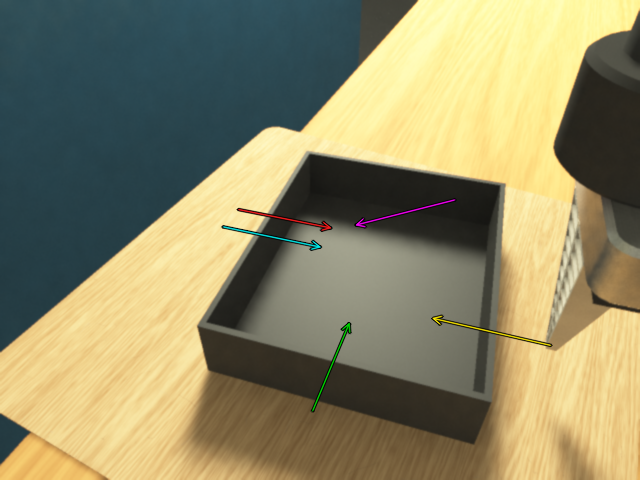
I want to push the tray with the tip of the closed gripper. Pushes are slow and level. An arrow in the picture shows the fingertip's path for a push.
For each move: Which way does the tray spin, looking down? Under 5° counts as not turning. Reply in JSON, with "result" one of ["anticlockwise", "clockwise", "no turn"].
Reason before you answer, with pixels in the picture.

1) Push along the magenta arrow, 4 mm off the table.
Center of mass: (372, 275)
Path: (454, 199) to (356, 224)
Looking along the push, its line passes 69 mm right of the center of mass.
Pushing on the right turns it counterclockwise.
Answer: {"result": "anticlockwise"}
